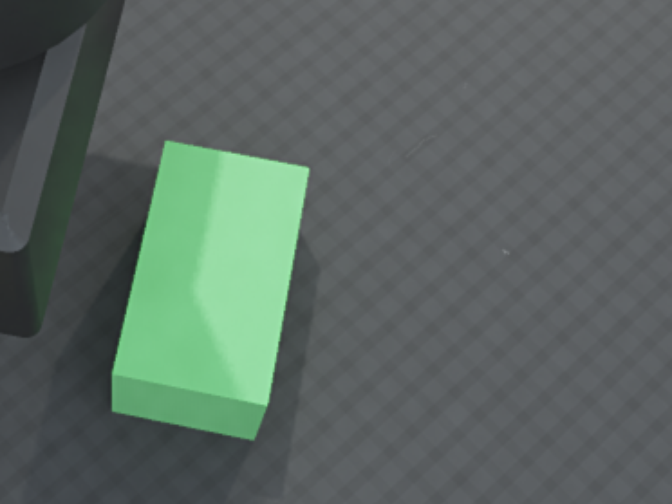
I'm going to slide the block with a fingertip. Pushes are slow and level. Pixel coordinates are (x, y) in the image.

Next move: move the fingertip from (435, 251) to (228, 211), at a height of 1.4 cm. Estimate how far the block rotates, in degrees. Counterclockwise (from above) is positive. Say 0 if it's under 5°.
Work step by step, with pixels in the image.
In the image, it goes mostly left.
The center of mass is at (209, 290).
The push's line passes above the center of mass.
Pushing left, above the center of mass, turns it counterclockwise.
Answer: 39
